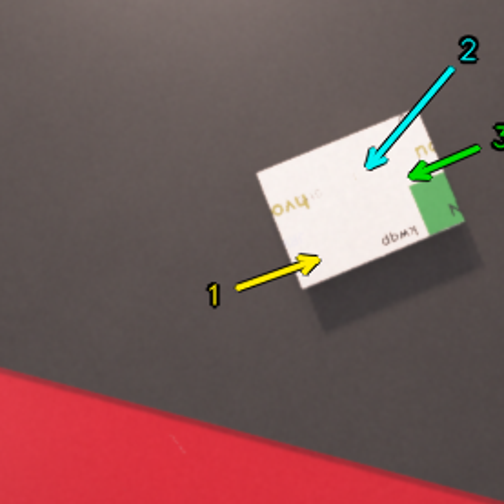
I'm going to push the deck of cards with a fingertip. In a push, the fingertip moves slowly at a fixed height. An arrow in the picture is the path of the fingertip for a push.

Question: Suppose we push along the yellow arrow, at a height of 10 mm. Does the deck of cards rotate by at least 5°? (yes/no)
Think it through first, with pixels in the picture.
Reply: The push goes from (238, 287) to (316, 259).
In the picture, it goes mostly right.
The center of mass is at (360, 199).
The push's line passes below the center of mass.
Pushing right, below the center of mass, turns it counterclockwise.
Answer: yes
